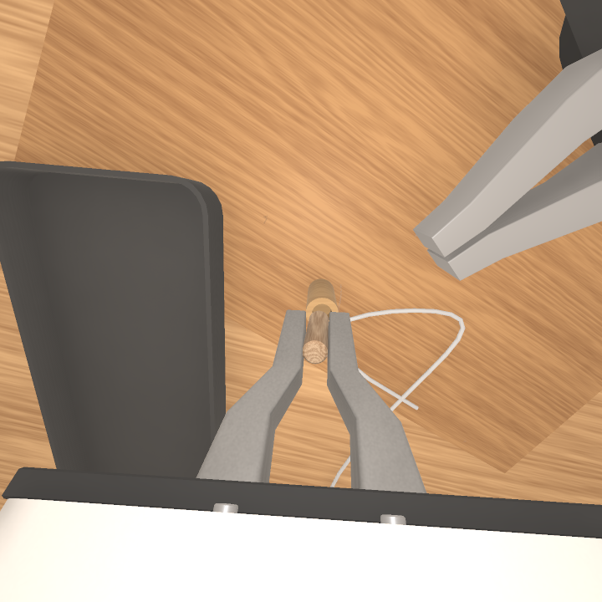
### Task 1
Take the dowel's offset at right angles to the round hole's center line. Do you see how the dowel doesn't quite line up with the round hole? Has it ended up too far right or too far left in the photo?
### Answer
It's ended up too far left.

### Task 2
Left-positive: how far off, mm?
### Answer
1.5 mm

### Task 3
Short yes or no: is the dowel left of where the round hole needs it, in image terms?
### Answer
Yes

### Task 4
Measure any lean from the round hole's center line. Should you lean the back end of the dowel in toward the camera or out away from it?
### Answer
away

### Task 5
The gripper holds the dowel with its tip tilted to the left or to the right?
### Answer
The tip is tilted to the right.

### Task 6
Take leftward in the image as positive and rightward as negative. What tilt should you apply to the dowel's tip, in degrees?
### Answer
3°
